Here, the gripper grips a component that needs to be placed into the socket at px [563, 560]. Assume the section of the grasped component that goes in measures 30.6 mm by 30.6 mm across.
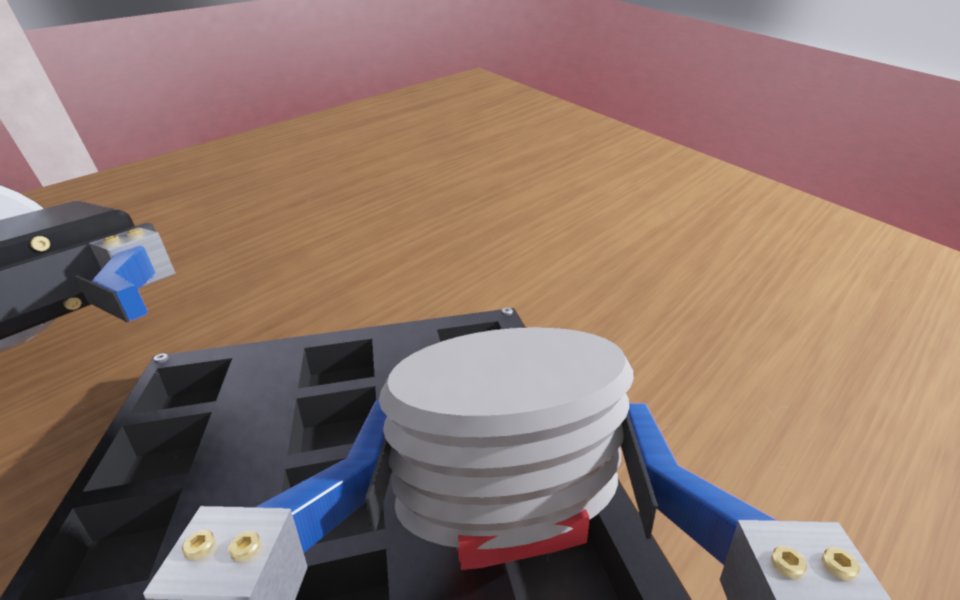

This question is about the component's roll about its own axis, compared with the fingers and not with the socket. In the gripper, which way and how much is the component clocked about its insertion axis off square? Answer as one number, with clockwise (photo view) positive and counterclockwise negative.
-15°
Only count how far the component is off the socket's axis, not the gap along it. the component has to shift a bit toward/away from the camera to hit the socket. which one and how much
toward, 2.9 mm
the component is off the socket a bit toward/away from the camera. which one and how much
away, 2.9 mm
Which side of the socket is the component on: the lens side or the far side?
the far side
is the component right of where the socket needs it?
no
